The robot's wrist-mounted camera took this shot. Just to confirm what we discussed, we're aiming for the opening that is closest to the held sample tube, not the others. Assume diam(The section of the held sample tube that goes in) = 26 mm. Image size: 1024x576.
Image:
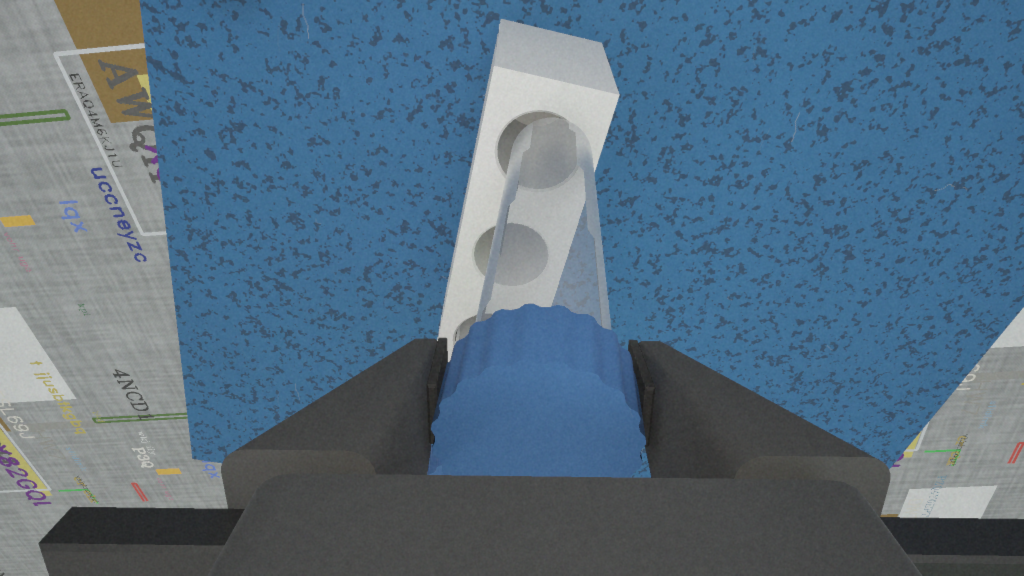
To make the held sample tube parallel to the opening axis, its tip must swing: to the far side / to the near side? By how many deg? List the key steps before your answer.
If it were straight, the held sample tube would be seen about 24° from end-on
It's seen about 19° from end-on
Its back end leans 24 - 19 = 5° to the near side, so its tip points to the far side
Answer: near side, 5 deg

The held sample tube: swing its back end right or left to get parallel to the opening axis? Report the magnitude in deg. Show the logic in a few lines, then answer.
Tip at x=551, y=156
50 mm back along its center line: x=548, y=222
If it were straight, that would be at x=557, y=236
The difference has a component of 8.2 px left
At about 3.89 px/mm, that's 8.2 / 3.89 = 2.1 mm
Its back end leans asin(2.1 / 50) = 2° that way, so its tip points right
Answer: right, 2 deg
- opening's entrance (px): x=538, y=152
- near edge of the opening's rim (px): x=536, y=112
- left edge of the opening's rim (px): x=497, y=155
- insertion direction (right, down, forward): [0.02, -0.58, 0.82]
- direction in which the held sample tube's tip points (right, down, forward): [0.07, -0.51, 0.86]
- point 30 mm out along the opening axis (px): x=539, y=195
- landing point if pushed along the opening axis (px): x=551, y=152
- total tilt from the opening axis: 5 deg
